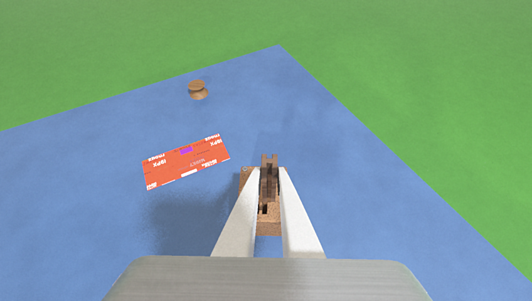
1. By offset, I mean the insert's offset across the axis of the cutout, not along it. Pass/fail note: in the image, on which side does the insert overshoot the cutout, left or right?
Right
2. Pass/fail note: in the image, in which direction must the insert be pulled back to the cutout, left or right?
Left
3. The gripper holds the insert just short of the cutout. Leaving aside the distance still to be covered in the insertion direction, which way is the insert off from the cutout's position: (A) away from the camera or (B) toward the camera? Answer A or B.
A
